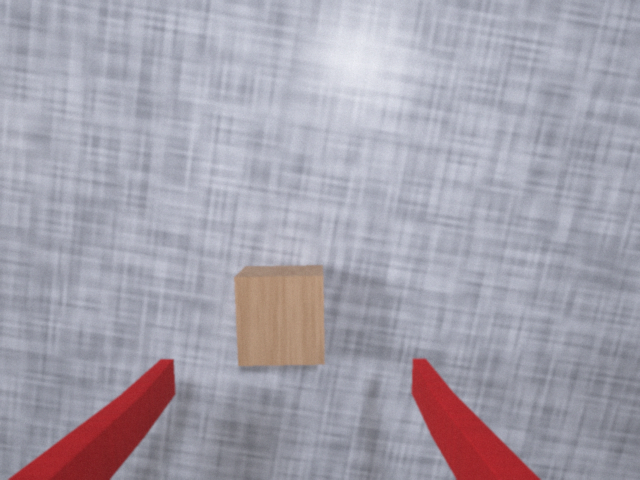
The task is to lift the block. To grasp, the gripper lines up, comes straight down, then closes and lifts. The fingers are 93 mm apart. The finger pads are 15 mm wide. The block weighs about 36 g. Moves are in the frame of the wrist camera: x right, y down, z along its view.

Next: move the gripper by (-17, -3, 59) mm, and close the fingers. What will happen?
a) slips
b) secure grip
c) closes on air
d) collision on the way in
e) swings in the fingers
b

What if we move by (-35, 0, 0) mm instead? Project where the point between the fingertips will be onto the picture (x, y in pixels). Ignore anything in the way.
(203, 376)

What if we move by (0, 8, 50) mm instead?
(300, 357)
